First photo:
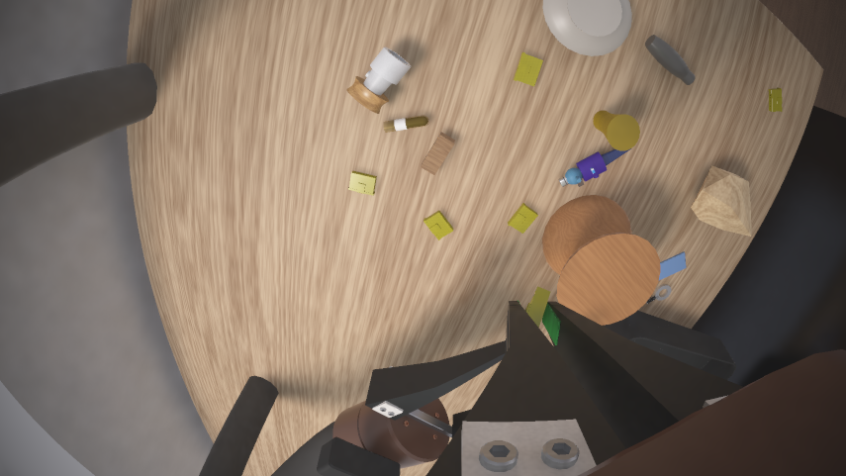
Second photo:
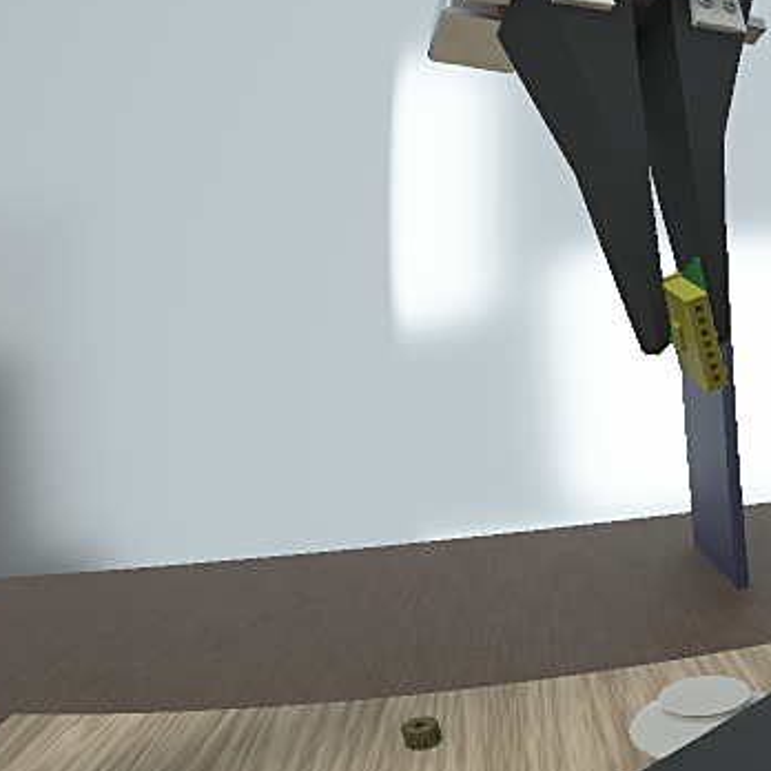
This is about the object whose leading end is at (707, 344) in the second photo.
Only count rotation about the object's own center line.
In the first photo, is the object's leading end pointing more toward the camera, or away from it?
Away
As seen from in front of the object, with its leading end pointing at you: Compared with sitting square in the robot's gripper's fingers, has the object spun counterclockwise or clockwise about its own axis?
Counterclockwise
